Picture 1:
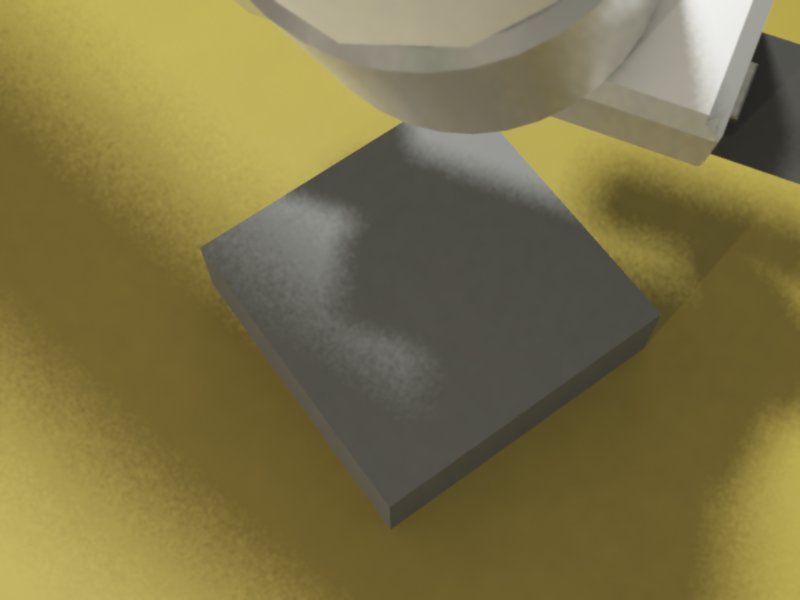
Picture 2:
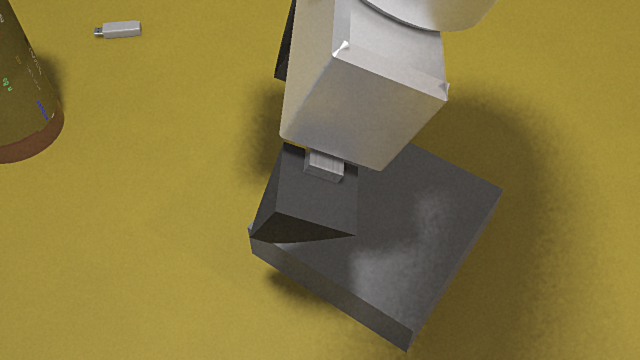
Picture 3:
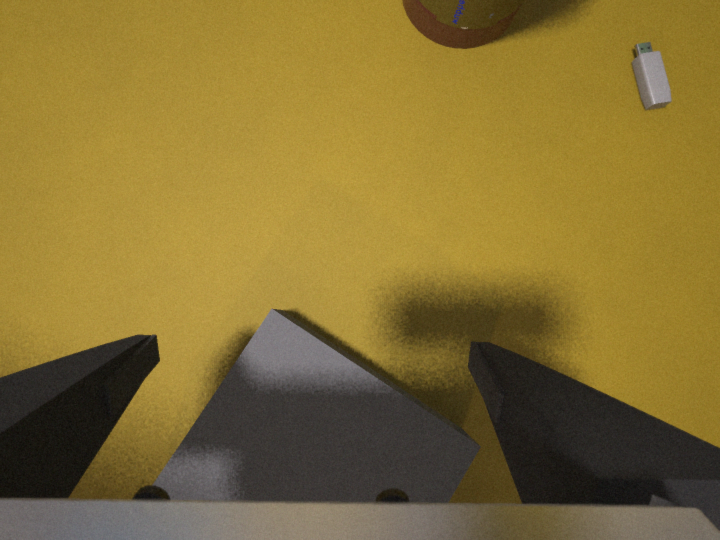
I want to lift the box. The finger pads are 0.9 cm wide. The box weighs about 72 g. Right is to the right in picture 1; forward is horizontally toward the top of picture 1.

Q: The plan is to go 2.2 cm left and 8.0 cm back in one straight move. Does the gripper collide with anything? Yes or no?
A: No
